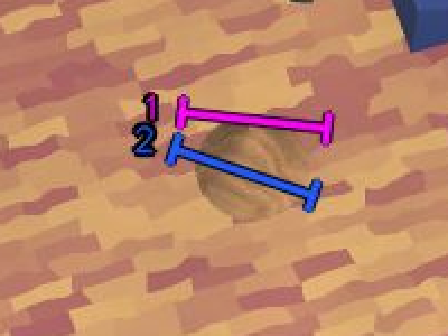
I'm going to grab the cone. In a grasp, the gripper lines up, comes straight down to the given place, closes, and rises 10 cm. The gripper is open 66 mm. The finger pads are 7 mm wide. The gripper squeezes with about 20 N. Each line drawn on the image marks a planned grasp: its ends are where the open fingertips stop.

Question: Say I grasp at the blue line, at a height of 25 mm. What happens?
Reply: It slips out as the fingers close.
